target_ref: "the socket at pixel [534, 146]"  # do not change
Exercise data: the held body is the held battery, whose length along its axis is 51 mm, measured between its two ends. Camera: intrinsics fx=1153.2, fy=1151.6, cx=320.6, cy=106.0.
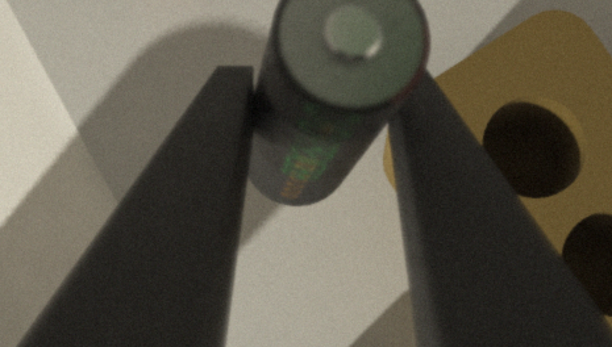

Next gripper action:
Swing the held battery's tail end 9° to the left and 4° toward the bottom of the picture, pivoting on its tip. Shift the held battery 36 mm to the right and 5 mm toward the top of the picture. Then guide it straight in.
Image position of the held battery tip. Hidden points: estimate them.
(295, 152)
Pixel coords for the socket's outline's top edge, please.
(532, 96)
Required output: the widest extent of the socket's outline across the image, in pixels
105 px
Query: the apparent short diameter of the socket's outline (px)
101 px
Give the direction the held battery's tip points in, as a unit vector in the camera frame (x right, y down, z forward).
[-0.12, 0.24, 0.96]
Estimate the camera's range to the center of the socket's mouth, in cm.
18.2 cm
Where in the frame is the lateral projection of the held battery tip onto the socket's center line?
(569, 111)
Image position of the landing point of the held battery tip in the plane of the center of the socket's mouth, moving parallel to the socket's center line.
(305, 180)
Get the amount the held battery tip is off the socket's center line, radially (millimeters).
36 mm
